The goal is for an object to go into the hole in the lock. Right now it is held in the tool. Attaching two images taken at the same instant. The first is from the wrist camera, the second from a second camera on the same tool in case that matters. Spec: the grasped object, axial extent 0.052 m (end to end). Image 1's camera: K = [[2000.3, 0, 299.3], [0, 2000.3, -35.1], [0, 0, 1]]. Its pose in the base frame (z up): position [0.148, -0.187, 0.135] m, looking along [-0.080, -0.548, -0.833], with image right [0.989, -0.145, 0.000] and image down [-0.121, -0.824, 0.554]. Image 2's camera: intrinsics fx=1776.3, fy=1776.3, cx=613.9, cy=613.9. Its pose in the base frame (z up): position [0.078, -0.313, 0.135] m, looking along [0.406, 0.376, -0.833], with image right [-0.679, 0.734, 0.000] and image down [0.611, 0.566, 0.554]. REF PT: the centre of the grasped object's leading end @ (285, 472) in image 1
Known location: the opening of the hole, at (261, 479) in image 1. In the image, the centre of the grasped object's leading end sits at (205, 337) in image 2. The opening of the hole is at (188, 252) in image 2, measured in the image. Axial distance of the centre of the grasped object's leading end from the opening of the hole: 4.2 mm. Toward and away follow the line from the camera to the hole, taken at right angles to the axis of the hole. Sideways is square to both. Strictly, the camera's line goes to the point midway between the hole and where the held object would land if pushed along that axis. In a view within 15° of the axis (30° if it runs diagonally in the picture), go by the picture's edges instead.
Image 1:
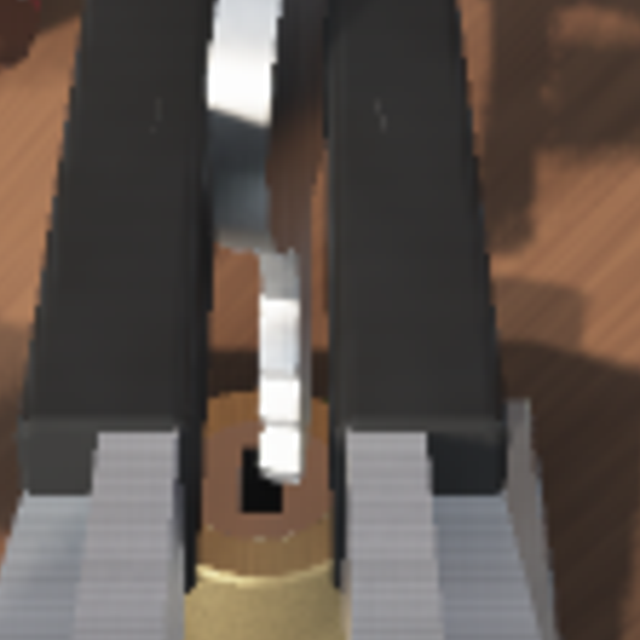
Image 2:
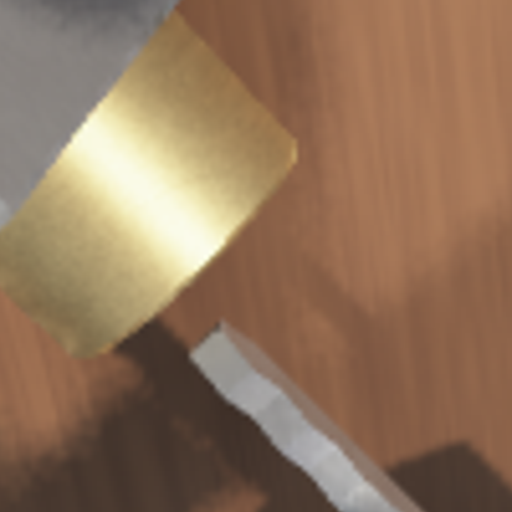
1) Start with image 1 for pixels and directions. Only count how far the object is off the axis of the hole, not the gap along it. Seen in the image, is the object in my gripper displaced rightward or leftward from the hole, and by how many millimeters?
Rightward, 1.8 mm
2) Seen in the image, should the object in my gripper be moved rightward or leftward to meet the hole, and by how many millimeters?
Leftward, 1.8 mm
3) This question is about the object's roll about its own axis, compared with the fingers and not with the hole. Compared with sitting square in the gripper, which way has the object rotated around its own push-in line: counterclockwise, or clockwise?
It has rotated clockwise, by 11.7 degrees.
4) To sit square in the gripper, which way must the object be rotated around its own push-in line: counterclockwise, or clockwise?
It must be rotated counterclockwise, by 11.7 degrees.
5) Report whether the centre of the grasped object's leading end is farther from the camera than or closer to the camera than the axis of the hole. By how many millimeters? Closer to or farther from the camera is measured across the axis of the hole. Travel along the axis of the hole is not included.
3.1 mm closer
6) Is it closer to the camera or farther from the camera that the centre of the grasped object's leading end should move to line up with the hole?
farther
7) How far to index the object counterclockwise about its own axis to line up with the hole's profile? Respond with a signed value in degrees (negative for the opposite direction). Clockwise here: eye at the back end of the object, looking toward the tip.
+11.7
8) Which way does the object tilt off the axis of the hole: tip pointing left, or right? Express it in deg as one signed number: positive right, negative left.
0.0
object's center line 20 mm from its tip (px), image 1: (284, 272)
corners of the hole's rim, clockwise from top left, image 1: (241, 446), (282, 446), (281, 512), (239, 512)
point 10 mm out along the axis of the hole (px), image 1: (259, 386)
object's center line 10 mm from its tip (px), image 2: (315, 446)
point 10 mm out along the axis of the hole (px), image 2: (299, 364)
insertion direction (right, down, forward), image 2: [-0.63, -0.65, -0.43]
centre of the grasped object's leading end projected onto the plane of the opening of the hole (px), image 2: (157, 289)
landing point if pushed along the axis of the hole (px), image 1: (285, 510)
